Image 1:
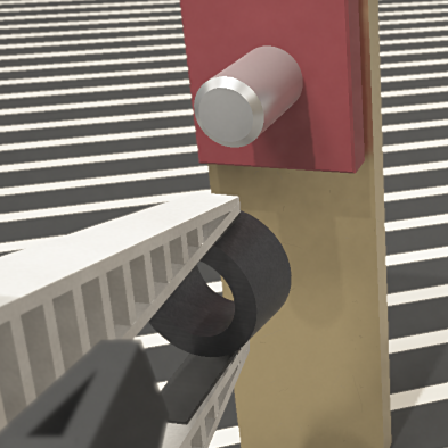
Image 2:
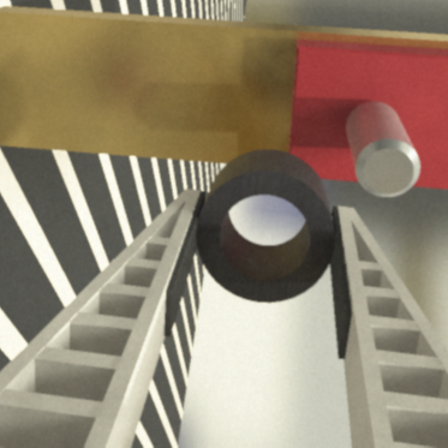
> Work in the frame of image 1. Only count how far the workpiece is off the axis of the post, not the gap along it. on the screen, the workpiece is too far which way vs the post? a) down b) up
a
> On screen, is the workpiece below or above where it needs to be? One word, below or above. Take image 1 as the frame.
below
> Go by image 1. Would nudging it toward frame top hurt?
No
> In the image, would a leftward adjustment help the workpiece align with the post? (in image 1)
Yes
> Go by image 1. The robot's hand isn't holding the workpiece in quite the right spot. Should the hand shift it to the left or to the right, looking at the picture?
It should shift it to the left.
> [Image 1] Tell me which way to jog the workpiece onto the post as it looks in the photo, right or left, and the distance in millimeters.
Left, 4.0 millimeters
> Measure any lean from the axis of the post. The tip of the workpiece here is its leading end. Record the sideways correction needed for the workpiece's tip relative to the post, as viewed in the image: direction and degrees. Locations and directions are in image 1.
Left, 8°
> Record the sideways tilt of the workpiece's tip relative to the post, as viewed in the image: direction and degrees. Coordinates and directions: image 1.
Right, 8°
